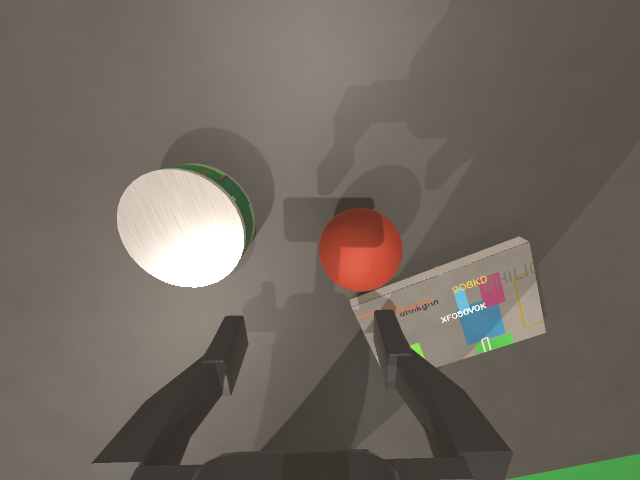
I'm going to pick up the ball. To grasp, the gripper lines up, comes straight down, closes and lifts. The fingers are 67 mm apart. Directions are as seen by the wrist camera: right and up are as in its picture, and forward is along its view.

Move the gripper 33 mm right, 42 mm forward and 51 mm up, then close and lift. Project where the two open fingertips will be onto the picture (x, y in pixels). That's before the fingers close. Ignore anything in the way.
[311, 236] and [410, 231]

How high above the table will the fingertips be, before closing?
35 mm

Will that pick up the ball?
Yes
